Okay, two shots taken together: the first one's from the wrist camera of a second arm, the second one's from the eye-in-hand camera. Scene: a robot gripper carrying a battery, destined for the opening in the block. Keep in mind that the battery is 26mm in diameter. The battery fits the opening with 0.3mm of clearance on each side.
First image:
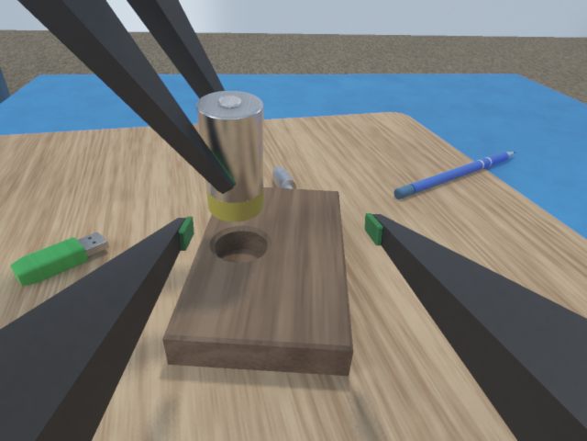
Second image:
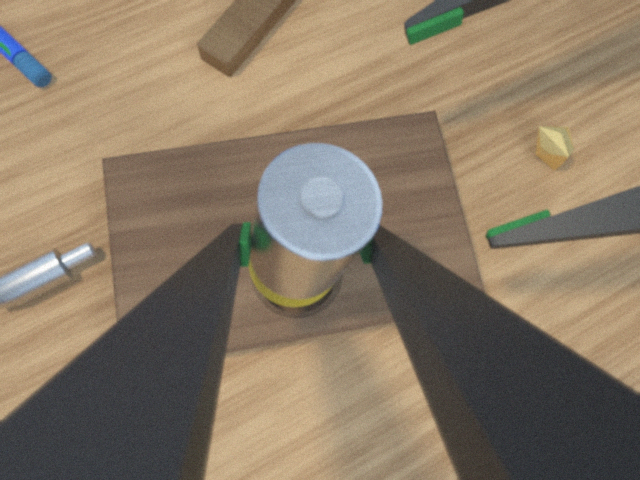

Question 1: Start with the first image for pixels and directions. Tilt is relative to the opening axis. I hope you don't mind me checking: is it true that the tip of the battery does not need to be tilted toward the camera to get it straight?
No
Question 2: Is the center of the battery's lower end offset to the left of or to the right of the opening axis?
Left
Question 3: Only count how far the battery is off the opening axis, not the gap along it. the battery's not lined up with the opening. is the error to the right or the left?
to the left
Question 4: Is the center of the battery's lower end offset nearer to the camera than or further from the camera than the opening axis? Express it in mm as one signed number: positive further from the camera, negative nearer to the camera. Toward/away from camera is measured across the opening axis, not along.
2.1
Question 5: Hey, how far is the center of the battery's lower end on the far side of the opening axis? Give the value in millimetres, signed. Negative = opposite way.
2.1
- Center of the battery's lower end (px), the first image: (236, 204)
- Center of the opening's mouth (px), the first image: (240, 243)
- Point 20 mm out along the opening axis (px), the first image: (239, 208)
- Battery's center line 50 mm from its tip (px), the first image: (229, 103)
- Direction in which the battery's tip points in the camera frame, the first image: [-0.04, 0.75, 0.66]
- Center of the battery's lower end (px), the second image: (293, 263)
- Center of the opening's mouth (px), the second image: (297, 272)
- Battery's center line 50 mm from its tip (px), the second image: (321, 198)
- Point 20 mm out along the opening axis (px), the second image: (298, 257)
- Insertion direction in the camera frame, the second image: [-0.06, 0.28, 0.96]
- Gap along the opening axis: 21.0 mm
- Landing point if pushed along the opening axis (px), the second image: (292, 278)
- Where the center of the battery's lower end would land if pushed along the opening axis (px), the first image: (237, 240)
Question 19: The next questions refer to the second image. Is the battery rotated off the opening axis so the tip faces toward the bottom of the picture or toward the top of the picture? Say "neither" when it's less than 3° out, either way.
neither
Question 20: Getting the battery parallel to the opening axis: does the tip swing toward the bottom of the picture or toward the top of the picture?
Up
